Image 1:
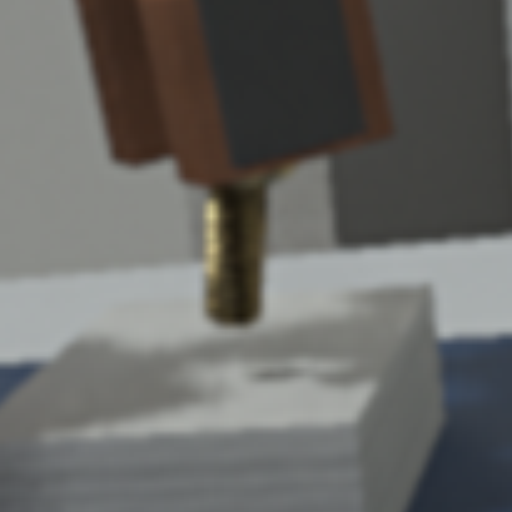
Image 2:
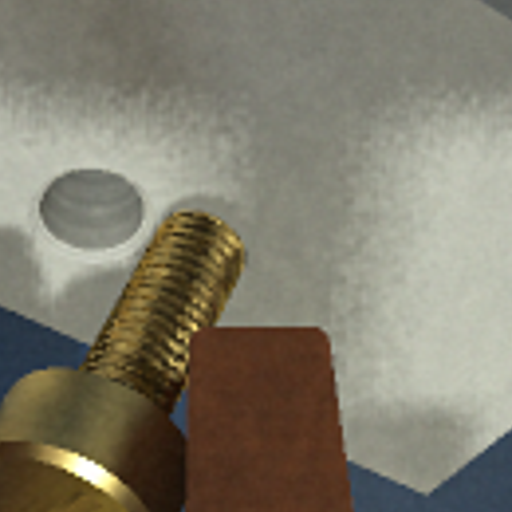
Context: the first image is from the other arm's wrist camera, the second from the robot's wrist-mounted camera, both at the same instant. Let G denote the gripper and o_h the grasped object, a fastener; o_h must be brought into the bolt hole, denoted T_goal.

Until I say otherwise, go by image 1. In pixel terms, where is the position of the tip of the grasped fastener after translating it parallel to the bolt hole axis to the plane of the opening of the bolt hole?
[237, 361]
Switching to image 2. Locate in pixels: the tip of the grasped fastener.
[202, 245]
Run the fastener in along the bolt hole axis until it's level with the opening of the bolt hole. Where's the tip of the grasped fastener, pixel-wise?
[201, 196]
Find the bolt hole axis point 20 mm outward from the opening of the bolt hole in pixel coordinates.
[83, 386]
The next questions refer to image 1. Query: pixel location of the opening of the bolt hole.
[282, 370]
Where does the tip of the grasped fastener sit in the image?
[233, 314]
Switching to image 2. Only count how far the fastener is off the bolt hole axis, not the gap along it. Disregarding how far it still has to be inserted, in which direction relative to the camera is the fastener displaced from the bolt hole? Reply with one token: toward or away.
toward
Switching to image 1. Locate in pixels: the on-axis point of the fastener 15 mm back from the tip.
[237, 214]
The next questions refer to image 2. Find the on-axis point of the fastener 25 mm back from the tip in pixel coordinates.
[88, 463]
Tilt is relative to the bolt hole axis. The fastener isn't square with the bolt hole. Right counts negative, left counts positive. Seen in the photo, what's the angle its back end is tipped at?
20.4°
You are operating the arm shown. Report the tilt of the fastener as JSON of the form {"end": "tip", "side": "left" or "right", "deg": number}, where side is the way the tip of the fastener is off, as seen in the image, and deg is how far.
{"end": "tip", "side": "right", "deg": 20.4}
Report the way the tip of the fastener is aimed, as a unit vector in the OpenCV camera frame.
[0.35, -0.71, 0.61]
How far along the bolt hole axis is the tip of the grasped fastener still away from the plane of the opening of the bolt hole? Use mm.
6 mm
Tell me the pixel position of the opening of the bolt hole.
[91, 217]
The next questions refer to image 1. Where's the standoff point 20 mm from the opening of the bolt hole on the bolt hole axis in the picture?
[267, 217]
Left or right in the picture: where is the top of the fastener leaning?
Right
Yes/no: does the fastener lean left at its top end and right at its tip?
no
